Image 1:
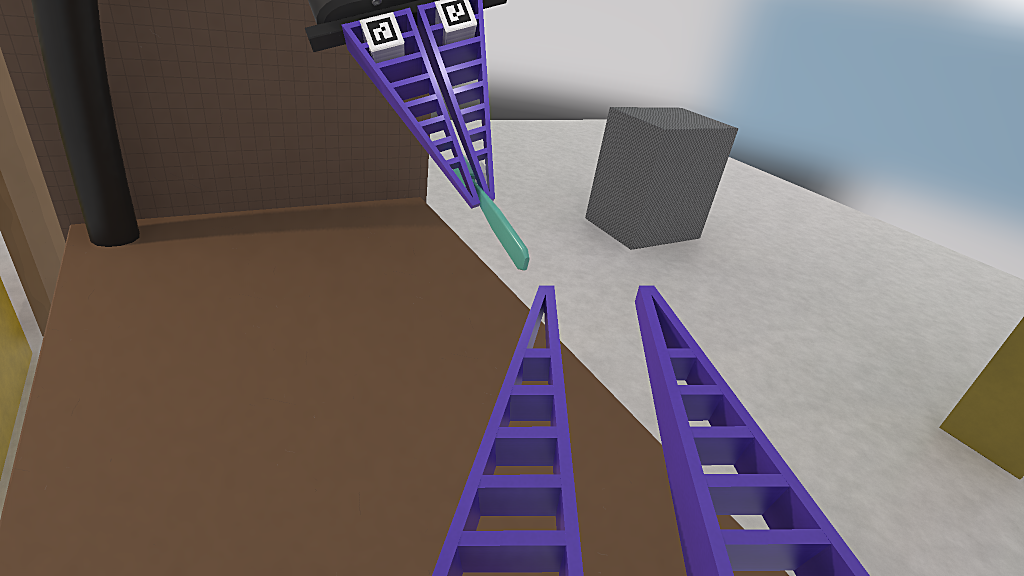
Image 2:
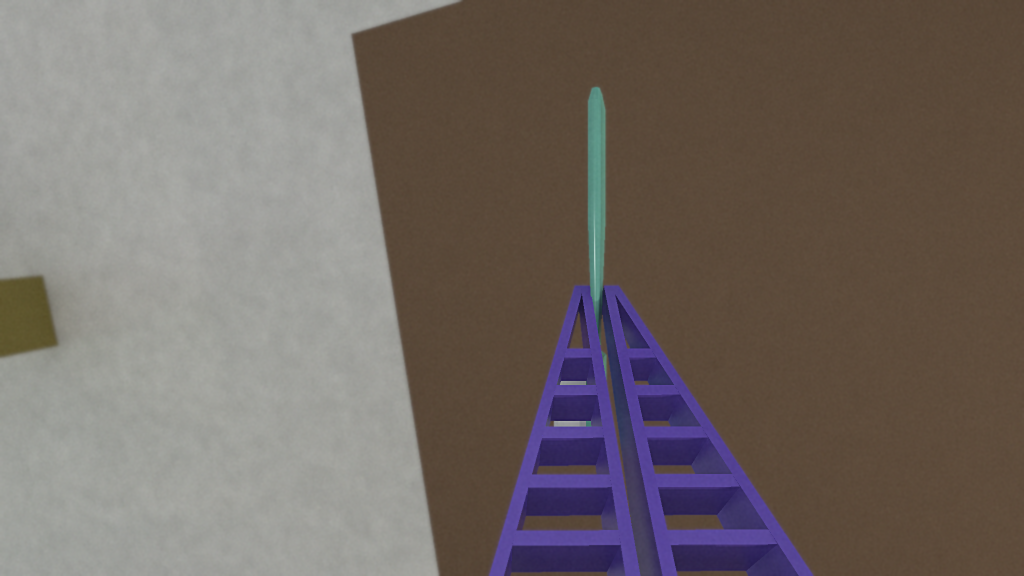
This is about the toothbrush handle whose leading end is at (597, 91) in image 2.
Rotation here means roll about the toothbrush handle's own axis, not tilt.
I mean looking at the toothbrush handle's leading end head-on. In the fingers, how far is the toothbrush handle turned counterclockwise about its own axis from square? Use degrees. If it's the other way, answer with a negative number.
-18
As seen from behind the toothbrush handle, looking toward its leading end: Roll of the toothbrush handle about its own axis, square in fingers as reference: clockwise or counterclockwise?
counterclockwise
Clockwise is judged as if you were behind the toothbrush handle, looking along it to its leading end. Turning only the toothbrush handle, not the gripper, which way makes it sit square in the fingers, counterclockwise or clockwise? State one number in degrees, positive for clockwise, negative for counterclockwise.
18
